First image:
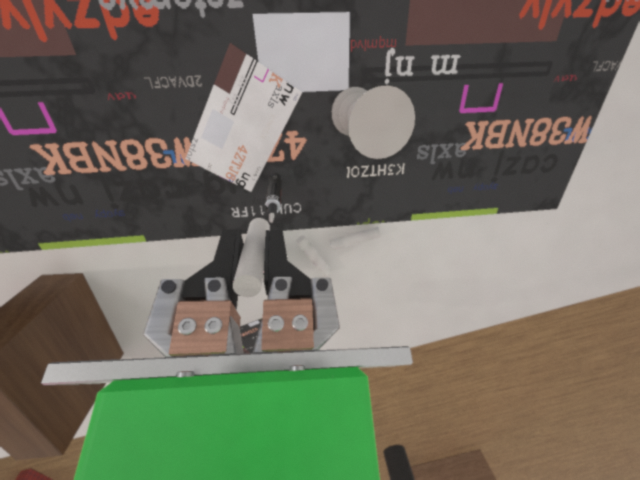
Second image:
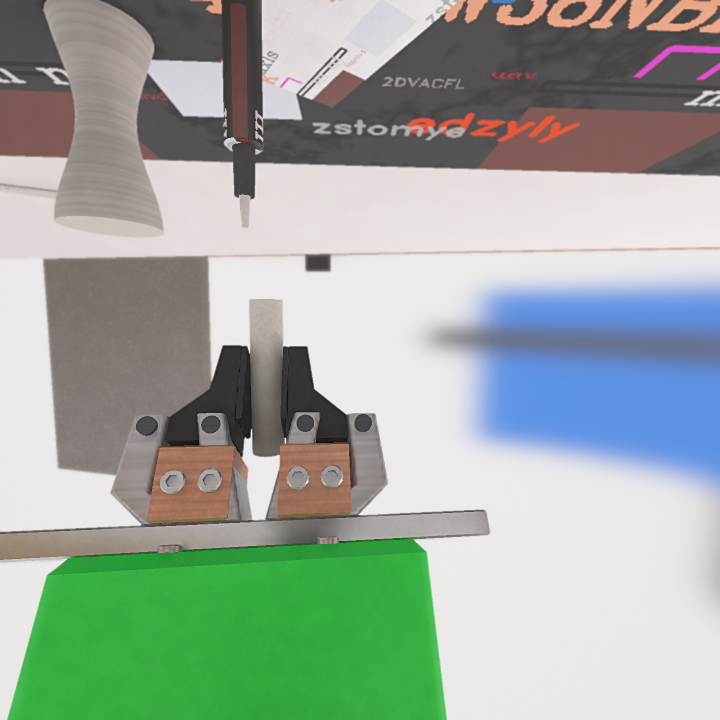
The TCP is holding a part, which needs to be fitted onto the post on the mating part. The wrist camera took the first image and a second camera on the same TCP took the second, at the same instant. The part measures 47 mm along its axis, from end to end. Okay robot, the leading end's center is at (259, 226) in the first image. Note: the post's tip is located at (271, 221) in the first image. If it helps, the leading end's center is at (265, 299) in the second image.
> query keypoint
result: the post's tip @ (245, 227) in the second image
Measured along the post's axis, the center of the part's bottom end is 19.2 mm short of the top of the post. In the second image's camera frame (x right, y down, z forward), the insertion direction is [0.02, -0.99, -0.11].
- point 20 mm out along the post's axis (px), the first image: (269, 238)
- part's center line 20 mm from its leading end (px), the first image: (255, 247)
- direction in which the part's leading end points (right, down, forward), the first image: [-0.10, -0.49, 0.86]
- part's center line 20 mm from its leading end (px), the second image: (267, 366)
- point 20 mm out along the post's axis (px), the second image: (246, 301)
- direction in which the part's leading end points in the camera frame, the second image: [0.01, -0.99, -0.11]
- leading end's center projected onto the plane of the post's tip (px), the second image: (265, 233)
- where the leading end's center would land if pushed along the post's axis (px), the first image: (262, 211)
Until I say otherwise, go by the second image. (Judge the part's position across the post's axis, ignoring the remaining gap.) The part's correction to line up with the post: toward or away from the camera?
Toward
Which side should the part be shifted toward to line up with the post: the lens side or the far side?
the lens side
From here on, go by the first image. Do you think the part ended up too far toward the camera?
Yes
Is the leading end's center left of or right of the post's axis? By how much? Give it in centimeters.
0.56 cm left
